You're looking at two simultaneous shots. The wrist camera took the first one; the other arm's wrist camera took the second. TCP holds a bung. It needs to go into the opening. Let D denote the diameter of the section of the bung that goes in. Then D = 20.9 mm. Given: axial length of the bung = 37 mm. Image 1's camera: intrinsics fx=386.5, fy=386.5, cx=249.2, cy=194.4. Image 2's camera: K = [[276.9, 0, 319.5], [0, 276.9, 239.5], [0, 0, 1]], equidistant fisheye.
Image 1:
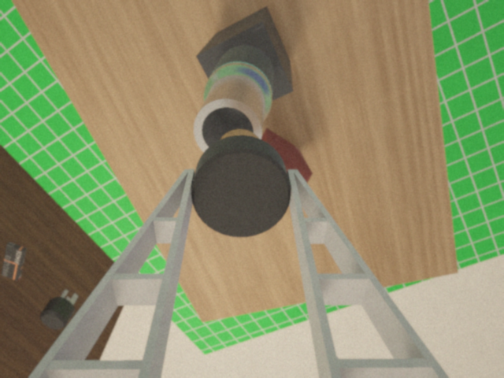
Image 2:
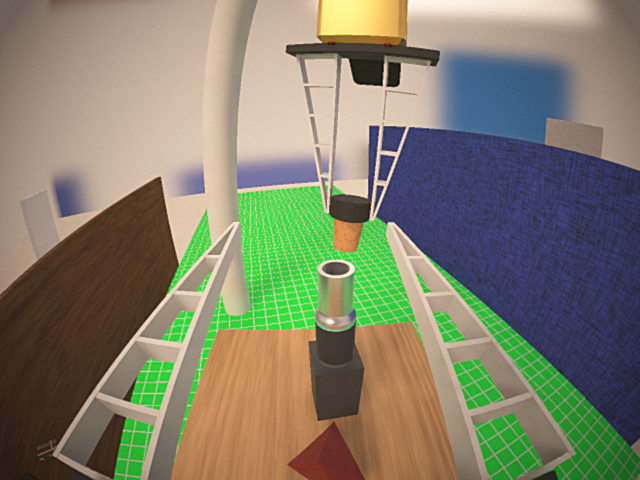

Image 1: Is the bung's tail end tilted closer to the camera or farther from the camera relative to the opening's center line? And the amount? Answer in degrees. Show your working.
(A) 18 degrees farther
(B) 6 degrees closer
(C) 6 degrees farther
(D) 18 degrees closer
Tip at (240, 152)
30 mm back along its center line: (241, 187)
If it were straight, that would be at (231, 193)
The difference has a component of 8.3 px closer to the camera
At about 2.78 px/mm, that's 8.3 / 2.78 = 3.0 mm
Its tail end leans asin(3.0 / 30) = 6° that way, so its tip points farther from the camera
Answer: B
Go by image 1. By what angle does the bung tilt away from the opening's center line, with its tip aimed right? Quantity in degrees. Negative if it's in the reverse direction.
-4
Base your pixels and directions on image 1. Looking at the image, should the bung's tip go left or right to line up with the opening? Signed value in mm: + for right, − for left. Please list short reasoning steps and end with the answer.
Tip at (240, 152), opening at (227, 132)
Gap along the axis ≈ 18.7 mm
Pushed straight in, it lands at (244, 133)
Its miss has a component of 16.0 px right
Scale that way ≈ 2.41 px/mm
Offset = 16.0 / 2.41 = 6.6 mm
Answer: -6.6
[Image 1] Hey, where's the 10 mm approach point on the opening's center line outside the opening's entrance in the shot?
(224, 142)
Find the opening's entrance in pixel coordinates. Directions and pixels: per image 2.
(336, 268)
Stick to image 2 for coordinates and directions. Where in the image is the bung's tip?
(345, 247)
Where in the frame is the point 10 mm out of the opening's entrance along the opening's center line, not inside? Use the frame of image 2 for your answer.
(336, 256)
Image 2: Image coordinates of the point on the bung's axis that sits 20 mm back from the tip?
(348, 221)
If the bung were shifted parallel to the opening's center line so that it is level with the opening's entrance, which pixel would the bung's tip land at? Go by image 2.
(344, 269)
